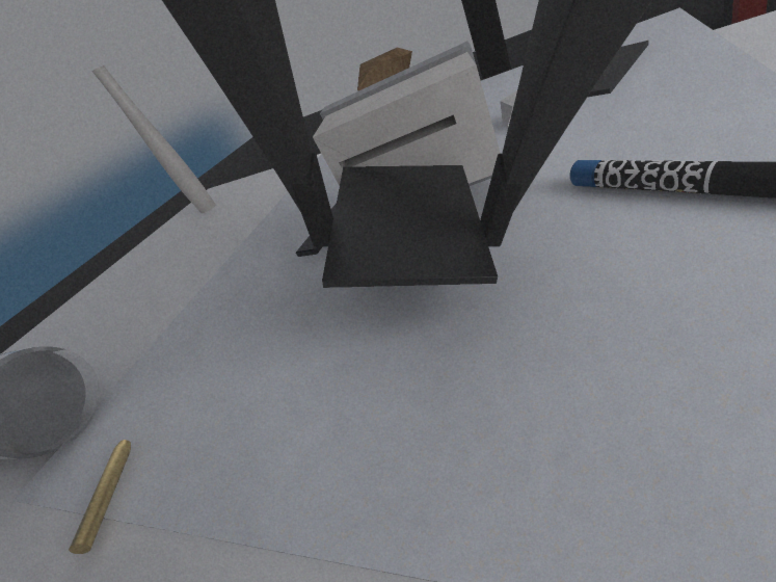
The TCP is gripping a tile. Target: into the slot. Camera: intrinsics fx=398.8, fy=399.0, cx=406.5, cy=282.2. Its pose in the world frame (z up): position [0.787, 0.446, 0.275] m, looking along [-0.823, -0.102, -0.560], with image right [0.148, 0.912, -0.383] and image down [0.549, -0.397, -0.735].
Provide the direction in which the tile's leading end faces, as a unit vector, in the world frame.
[-0.98, 0.15, 0.08]
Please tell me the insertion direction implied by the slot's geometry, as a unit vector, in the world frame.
[-0.98, 0.17, 0.00]
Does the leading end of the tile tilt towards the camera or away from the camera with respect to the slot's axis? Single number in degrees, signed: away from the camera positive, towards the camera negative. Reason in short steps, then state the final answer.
Leading end at [403, 168]
50 mm back along its center line: [407, 231]
If it were straight, that would be at [399, 223]
The difference has a component of 7.9 px away from the camera
At about 2.47 px/mm, that's 7.9 / 2.47 = 3.2 mm
Its rear end leans asin(3.2 / 50) = 4° that way, so its leading end points towards the camera
Final answer: -4
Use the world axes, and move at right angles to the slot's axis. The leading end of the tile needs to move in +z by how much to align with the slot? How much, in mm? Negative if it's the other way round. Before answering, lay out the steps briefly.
Move right ≈ -4.1 mm, along [0.15, 0.87, -0.47]
Move away from the camera ≈ -10.4 mm, along [-0.08, -0.46, -0.89]
z: -4.1 × -0.47 + -10.4 × -0.89 = 11.2 mm
Final answer: 11.2
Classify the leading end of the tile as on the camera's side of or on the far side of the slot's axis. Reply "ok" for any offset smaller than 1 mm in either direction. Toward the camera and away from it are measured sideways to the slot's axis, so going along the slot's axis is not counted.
Far side
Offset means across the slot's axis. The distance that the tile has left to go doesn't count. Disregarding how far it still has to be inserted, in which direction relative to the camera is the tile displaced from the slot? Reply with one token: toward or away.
away
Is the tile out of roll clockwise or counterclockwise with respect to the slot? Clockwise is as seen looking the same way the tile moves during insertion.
Clockwise
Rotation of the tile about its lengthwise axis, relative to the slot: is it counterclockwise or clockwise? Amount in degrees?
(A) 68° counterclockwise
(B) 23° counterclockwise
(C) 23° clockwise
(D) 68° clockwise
C
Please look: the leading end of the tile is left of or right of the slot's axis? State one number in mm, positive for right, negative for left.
4.1
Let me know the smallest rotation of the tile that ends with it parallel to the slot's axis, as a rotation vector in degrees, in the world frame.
[-1, -5, -1]
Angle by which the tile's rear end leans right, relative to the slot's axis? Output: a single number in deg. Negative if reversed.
3
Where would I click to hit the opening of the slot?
[395, 143]
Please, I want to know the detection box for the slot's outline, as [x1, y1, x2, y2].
[338, 114, 456, 170]
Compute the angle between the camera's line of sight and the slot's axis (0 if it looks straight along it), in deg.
19°
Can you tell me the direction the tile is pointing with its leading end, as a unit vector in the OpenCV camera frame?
[-0.04, -0.66, 0.75]
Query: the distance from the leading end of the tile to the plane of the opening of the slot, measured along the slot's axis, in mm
1.6 mm
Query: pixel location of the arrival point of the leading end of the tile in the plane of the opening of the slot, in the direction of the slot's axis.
[403, 167]
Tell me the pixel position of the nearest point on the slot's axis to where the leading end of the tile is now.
[395, 145]
